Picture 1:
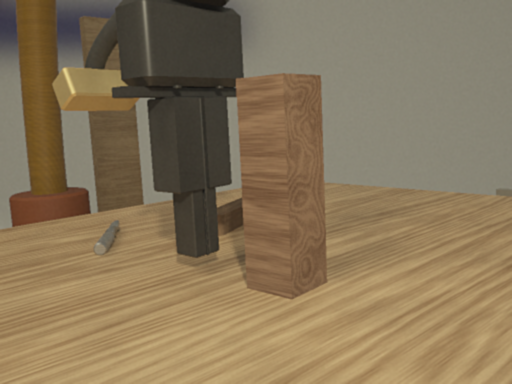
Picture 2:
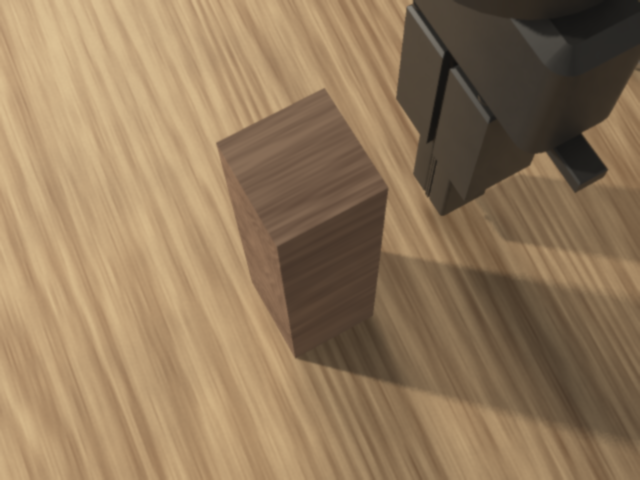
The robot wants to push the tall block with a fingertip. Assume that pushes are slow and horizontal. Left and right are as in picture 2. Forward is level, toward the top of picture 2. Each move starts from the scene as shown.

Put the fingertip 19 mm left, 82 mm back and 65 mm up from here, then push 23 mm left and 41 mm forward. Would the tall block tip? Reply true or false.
true

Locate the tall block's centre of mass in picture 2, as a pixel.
(307, 243)

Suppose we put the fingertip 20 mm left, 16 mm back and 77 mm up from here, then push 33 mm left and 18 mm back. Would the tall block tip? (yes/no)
yes

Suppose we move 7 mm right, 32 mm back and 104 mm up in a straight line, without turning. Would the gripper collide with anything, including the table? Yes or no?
No
